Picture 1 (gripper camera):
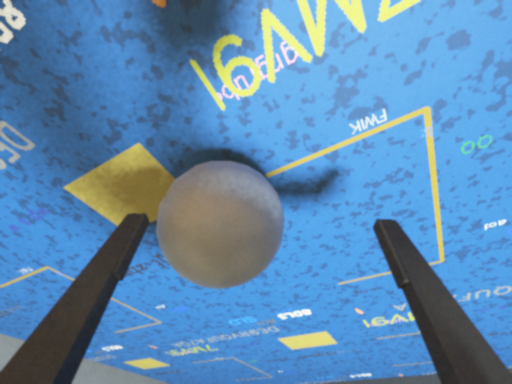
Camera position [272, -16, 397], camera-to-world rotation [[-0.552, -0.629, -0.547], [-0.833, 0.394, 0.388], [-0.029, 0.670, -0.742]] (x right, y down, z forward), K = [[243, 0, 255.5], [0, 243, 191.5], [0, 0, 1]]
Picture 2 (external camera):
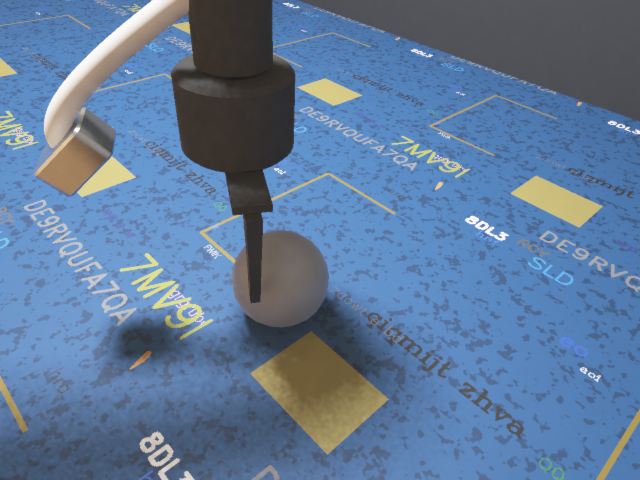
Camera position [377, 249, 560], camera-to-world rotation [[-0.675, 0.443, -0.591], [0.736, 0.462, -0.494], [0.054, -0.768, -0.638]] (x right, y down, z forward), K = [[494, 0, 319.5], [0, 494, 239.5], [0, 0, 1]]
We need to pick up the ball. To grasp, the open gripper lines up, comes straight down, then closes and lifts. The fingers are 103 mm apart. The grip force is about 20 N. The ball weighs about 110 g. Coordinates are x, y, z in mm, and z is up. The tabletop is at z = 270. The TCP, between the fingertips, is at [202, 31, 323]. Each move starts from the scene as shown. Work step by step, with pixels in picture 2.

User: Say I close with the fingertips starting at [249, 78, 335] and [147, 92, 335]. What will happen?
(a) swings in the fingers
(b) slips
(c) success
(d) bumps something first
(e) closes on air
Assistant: Open fingertips: [237, 299] and [358, 236]
Their height above the table: 65 mm
Way in: clear.
Between the pads: nothing. They close 2 mm short of it.
Answer: e

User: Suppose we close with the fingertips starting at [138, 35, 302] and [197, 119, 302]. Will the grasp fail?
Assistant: Open fingertips: [308, 231] and [338, 326]
Their height above the table: 32 mm
Way in: clear.
The fingers overlap it by 24 mm from their tips.
They only catch its edge, so the first finger pushes it aside.
Answer: Yes.
